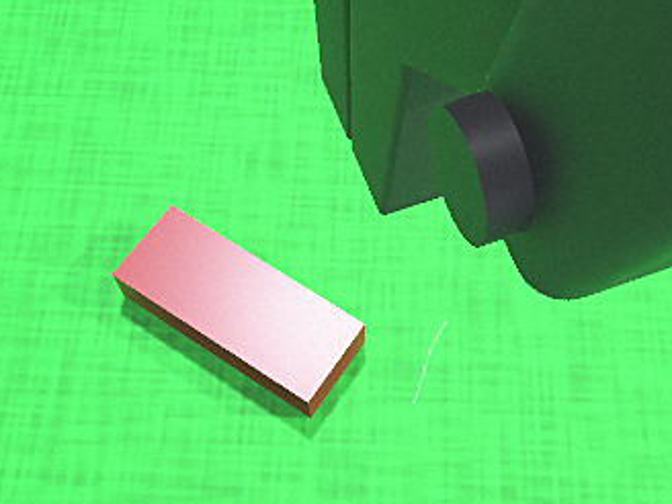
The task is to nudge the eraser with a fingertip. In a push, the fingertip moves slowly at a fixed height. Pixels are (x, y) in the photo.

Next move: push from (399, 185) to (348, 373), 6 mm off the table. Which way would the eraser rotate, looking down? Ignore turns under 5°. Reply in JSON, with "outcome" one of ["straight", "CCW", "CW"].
{"outcome": "CW"}
